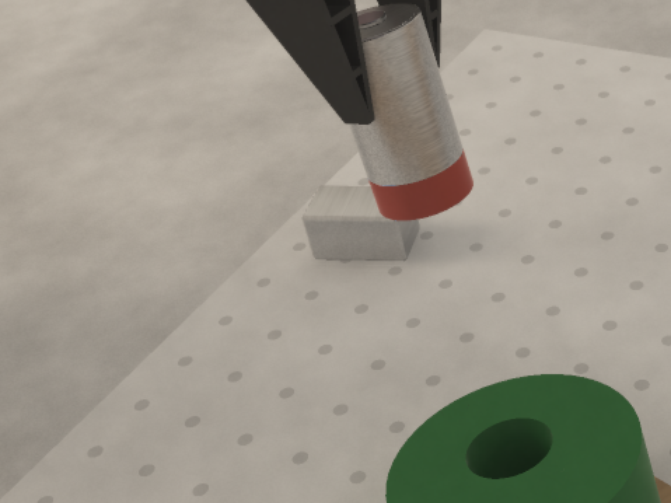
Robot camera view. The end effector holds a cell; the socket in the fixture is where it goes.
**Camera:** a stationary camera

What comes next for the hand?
It's lined up and straight, so push it straight in.

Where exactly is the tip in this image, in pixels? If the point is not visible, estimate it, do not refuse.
(426, 196)

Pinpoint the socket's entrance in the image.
(509, 447)

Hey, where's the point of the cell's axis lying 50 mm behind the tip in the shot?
(369, 22)

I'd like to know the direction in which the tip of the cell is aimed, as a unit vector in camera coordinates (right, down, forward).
[0.22, 0.87, 0.45]

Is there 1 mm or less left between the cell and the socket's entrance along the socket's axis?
No

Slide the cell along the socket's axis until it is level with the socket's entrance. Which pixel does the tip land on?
(509, 447)

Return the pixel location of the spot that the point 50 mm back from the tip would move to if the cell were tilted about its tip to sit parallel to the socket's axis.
(369, 23)
